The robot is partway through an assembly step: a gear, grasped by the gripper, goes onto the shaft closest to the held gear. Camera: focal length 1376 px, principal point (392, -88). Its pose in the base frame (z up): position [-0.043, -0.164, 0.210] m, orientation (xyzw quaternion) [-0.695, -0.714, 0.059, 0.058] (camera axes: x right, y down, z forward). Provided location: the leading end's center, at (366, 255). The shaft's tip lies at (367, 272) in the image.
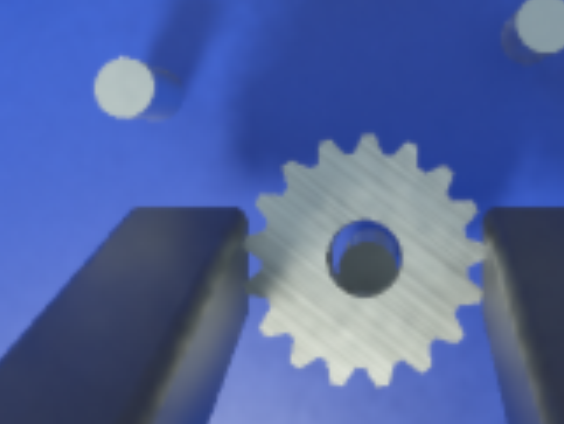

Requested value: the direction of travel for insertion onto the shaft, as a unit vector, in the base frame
[0.00, 0.00, -1.00]
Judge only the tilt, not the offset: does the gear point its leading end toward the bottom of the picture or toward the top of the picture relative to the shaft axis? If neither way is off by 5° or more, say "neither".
neither
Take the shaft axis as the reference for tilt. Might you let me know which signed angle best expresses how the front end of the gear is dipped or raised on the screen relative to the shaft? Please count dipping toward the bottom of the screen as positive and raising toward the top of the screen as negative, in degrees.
+3°
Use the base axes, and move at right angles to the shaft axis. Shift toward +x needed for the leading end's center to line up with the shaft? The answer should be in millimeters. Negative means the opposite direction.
2.1
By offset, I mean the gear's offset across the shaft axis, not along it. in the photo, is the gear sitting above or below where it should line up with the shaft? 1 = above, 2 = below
1
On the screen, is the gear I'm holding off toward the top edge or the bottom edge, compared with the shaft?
top
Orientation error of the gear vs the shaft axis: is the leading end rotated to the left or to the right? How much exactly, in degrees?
0°
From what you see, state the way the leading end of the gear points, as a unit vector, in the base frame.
[0.05, 0.00, -1.00]
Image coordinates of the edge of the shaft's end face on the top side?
(367, 241)
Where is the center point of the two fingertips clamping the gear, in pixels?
(365, 265)
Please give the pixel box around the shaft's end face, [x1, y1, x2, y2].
[337, 241, 397, 303]
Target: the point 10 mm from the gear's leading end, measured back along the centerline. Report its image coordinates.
(365, 257)
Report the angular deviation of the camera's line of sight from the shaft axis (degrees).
5
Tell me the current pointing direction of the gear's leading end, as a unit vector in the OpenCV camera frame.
[0.00, 0.22, 0.98]
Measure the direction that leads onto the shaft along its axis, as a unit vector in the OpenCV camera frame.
[0.00, 0.17, 0.99]
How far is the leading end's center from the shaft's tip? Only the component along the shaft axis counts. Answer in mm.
Hard to tell when looking along the axis: roughly 0 to 12 mm. A side view would help.
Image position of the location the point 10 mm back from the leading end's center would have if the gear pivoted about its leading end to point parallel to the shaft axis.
(365, 262)
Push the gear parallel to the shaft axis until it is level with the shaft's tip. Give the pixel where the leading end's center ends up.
(367, 253)
